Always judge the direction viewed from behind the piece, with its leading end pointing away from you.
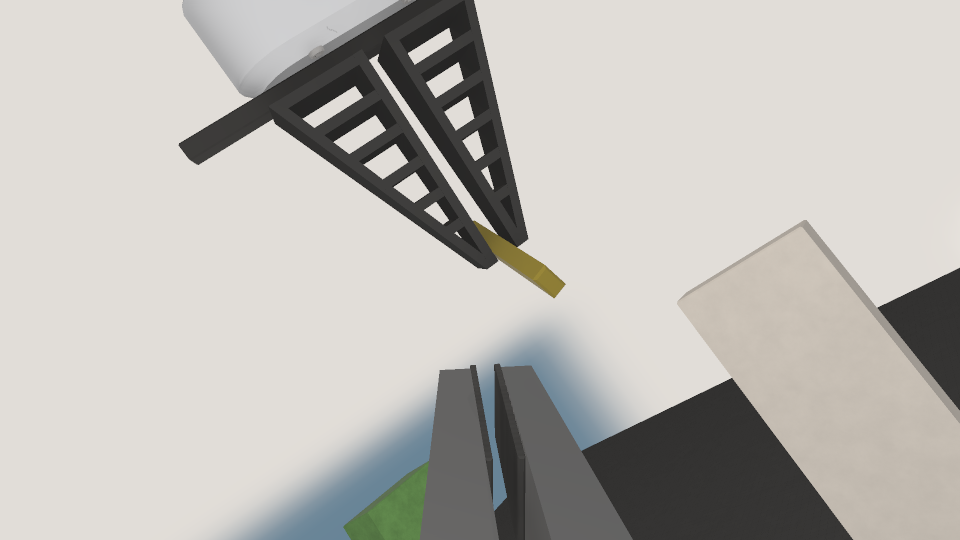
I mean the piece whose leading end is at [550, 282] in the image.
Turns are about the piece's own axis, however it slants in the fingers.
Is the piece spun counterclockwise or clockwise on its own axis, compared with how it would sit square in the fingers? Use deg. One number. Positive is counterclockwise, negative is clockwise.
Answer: -18
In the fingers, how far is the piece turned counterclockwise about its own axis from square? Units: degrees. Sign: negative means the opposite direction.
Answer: -18
